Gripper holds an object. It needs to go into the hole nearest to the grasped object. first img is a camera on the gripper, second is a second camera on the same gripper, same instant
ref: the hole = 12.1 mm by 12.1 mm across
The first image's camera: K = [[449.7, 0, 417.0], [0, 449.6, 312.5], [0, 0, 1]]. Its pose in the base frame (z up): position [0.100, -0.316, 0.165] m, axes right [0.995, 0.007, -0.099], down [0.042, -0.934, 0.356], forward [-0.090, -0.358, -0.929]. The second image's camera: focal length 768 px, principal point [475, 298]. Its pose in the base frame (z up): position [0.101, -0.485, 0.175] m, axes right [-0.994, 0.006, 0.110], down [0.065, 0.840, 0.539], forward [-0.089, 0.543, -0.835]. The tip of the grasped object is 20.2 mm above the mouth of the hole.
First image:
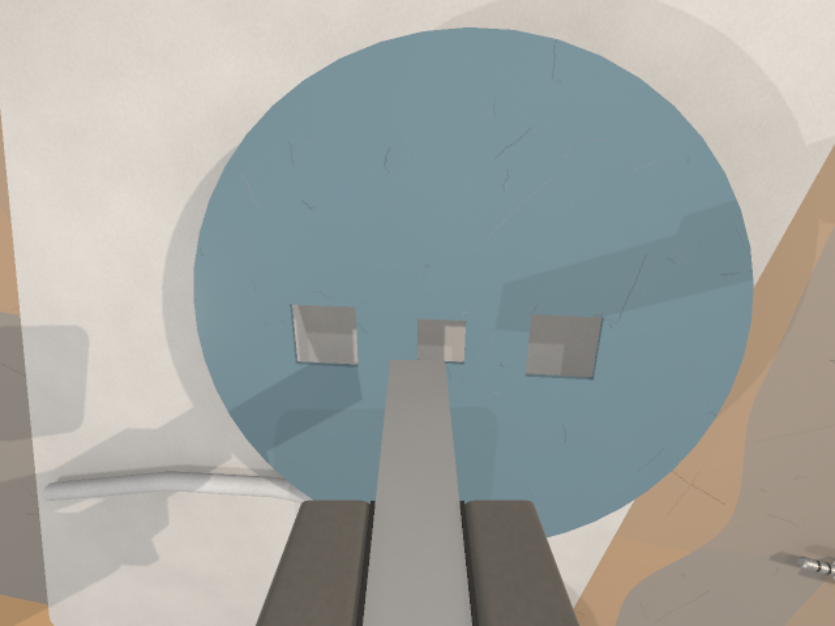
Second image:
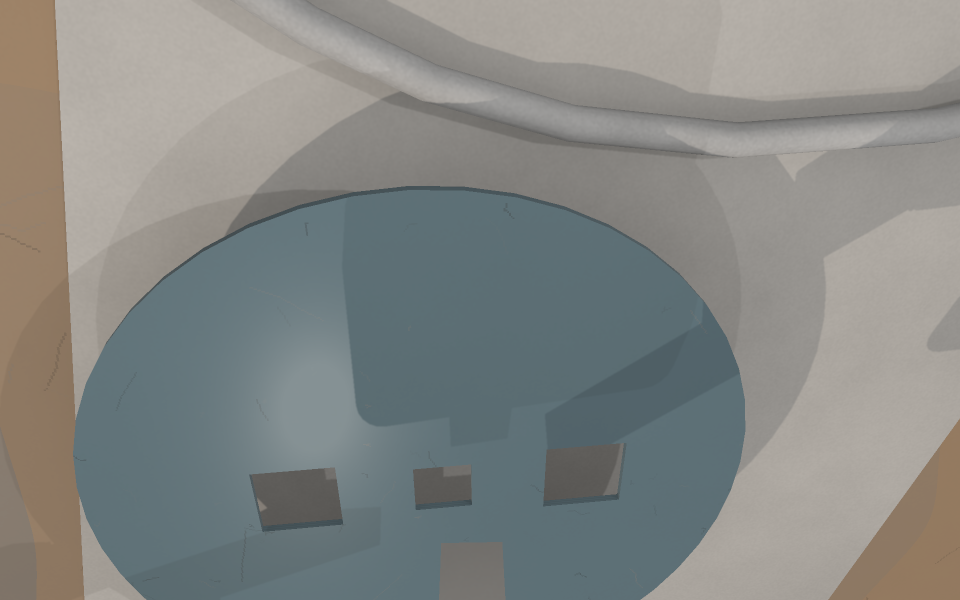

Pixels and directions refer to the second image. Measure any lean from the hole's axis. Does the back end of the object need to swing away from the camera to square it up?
Yes
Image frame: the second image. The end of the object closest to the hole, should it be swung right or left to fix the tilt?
It should be swung left.
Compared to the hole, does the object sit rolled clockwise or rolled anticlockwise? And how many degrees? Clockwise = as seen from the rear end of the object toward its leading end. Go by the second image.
0 deg
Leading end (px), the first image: [417, 382]
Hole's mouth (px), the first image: [441, 342]
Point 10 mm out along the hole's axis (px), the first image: [438, 360]
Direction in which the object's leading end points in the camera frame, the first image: [0.00, -0.44, 0.90]
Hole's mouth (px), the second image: [443, 487]
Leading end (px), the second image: [472, 564]
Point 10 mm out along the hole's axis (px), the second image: [447, 525]
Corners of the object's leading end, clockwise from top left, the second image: [441, 543], [502, 541], [502, 585], [443, 586]
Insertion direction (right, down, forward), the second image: [-0.11, -0.54, 0.83]
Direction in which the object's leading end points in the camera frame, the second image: [-0.01, -0.47, 0.88]
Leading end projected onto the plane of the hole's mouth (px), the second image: [461, 484]
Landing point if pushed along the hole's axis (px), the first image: [425, 342]
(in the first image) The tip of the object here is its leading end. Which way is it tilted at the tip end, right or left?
left
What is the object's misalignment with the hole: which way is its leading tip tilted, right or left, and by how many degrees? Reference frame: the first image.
Left, 6 degrees
